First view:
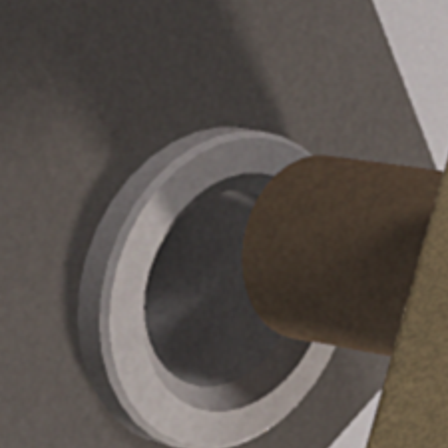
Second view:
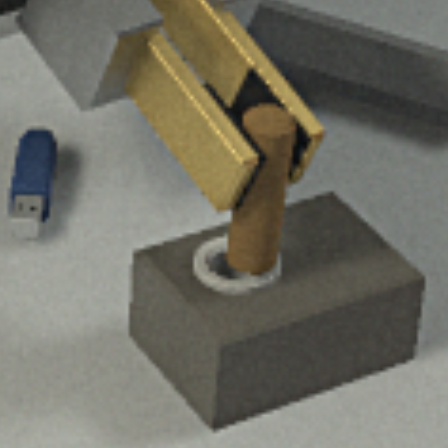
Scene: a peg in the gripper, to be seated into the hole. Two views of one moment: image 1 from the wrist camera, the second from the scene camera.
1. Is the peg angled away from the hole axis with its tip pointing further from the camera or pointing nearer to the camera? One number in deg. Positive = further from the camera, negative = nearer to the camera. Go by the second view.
-0.3

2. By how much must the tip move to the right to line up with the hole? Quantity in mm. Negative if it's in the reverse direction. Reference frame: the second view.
-3.5

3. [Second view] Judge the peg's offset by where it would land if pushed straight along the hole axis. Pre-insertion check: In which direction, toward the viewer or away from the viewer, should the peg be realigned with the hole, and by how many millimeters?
Away from the viewer, 3.0 mm

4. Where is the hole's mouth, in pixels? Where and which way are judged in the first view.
(242, 292)

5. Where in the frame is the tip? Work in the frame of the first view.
(299, 244)

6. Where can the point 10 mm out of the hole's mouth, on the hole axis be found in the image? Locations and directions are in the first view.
(355, 317)

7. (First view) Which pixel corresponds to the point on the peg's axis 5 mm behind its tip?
(354, 253)

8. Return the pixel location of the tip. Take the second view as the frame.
(251, 262)

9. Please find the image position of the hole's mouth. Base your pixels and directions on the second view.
(237, 260)

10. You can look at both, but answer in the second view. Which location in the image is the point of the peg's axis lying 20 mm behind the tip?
(259, 198)

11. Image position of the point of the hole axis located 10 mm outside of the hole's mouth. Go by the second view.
(240, 228)

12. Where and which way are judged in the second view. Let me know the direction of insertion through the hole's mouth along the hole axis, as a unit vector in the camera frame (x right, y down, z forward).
[-0.08, 0.86, 0.51]

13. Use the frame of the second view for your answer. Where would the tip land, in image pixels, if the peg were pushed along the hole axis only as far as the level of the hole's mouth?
(250, 268)

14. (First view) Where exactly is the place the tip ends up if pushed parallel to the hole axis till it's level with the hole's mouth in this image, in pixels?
(278, 240)
